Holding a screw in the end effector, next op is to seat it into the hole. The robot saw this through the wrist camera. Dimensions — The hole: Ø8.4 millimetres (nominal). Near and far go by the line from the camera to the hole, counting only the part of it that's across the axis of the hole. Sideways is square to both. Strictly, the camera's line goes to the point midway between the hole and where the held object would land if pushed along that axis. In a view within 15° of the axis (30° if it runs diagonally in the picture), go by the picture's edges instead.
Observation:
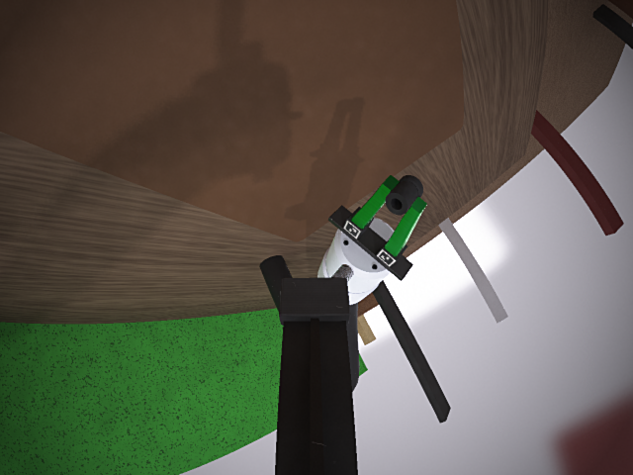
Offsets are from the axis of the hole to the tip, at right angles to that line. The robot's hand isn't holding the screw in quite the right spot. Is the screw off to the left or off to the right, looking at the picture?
It's off to the right.

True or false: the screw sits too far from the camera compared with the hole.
True

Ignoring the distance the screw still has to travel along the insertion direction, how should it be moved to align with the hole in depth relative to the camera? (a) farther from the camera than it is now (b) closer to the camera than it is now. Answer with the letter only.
b
